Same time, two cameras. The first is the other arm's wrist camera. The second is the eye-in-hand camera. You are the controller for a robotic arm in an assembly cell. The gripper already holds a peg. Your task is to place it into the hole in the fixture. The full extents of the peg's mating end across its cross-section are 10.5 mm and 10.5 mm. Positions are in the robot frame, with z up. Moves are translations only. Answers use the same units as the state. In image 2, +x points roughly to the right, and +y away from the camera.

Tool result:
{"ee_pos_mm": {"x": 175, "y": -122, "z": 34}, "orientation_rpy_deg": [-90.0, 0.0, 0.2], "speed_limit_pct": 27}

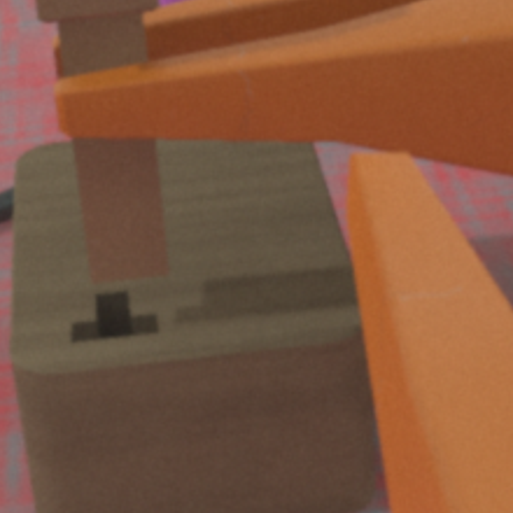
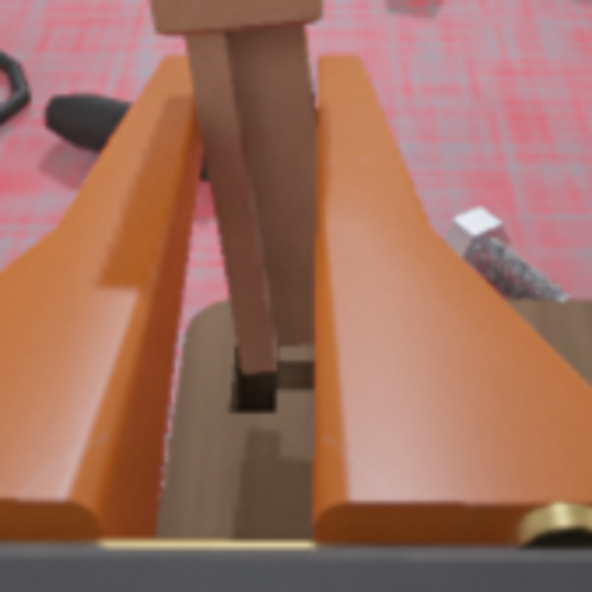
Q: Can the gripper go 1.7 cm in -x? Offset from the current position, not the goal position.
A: {"x": -17, "y": 0, "z": 0}
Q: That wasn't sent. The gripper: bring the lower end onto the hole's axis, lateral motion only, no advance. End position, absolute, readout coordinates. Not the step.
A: {"x": 174, "y": -119, "z": 34}
